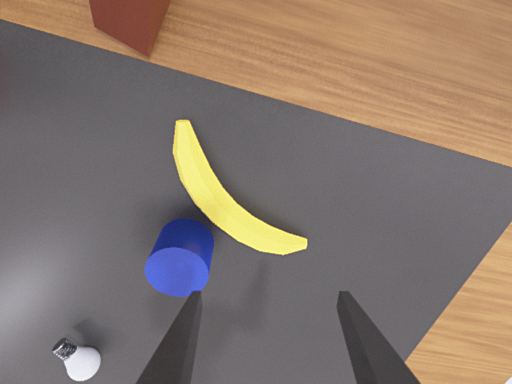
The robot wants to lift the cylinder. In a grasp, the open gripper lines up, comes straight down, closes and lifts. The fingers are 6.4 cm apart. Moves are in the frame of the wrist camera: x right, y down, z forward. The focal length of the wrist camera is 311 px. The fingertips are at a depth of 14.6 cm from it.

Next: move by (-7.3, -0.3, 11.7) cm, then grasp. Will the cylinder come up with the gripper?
Yes.

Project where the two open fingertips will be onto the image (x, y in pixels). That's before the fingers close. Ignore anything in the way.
(139, 246) and (215, 247)
